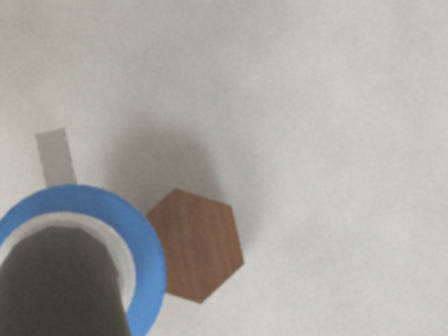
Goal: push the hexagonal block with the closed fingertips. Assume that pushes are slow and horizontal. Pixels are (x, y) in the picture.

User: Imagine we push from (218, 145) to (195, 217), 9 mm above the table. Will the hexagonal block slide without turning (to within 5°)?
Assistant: Yes

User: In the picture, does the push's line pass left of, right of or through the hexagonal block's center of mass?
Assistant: Through it

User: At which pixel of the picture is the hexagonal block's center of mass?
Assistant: (187, 245)

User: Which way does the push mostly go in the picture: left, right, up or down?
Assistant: down
